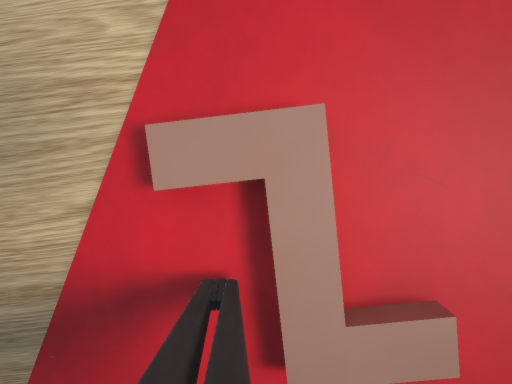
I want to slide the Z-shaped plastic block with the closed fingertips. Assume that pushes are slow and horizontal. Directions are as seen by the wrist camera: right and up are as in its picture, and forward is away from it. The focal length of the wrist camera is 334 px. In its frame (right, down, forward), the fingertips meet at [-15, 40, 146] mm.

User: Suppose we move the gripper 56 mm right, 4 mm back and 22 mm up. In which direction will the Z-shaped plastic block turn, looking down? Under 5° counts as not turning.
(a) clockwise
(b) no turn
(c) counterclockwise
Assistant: c

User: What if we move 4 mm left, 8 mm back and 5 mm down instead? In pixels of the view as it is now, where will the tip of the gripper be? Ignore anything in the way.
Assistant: [209, 301]
